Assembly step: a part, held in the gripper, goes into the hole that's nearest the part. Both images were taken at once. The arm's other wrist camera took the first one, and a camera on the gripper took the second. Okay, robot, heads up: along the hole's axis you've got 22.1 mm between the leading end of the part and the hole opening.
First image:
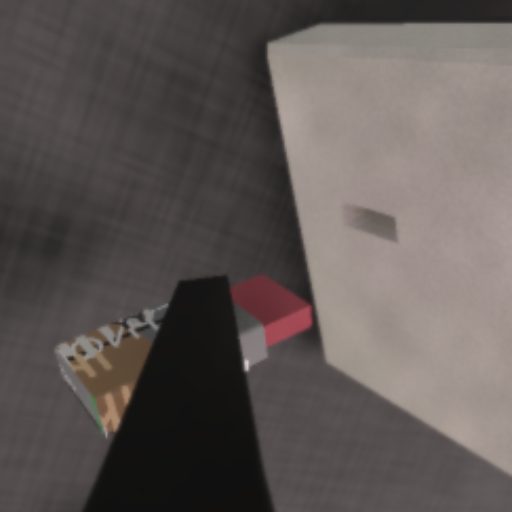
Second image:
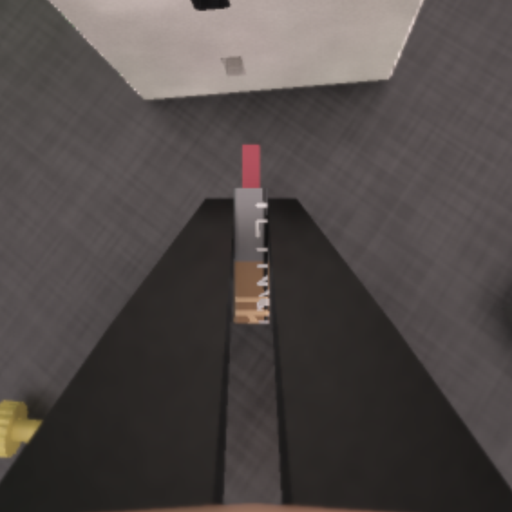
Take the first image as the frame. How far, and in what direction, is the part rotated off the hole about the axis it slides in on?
5 degrees clockwise
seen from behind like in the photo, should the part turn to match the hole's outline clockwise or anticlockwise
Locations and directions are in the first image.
anticlockwise
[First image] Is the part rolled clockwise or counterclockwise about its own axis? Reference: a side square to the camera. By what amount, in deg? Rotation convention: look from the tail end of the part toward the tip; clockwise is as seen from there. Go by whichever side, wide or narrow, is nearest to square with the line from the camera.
Clockwise, 35°
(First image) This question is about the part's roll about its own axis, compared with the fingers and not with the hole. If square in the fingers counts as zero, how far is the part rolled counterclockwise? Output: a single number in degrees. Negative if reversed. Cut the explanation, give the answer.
0
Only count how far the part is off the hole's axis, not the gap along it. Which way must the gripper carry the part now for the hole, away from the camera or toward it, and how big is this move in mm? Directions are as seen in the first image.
Away from the camera, 3.1 mm.
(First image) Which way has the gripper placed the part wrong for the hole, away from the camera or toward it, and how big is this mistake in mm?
Toward the camera, 3.1 mm.
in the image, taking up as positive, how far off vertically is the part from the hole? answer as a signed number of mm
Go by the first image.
-5.6 mm
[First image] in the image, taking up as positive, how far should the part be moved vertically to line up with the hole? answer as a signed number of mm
+5.6 mm
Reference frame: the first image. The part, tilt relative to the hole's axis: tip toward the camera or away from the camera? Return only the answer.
Away
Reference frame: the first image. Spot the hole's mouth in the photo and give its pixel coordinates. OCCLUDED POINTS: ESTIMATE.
(367, 221)
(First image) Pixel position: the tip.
(287, 298)
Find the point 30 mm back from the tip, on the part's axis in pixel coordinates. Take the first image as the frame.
(118, 373)
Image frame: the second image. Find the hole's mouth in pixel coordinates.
(234, 66)
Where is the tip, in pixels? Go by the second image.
(250, 149)
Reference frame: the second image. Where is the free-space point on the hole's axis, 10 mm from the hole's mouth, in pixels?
(236, 105)
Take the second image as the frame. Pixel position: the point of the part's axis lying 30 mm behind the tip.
(251, 288)
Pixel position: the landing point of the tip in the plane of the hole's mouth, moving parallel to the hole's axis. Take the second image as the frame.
(245, 58)
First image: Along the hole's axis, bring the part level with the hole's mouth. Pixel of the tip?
(391, 245)
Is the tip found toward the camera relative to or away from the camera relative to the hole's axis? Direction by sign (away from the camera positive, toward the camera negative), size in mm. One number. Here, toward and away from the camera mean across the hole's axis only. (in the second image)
-5.7
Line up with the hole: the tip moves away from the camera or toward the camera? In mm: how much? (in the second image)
Away, 5.7 mm
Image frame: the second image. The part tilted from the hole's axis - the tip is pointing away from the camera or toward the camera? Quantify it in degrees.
0°
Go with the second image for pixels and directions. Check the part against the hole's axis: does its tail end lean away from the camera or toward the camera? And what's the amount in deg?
0°
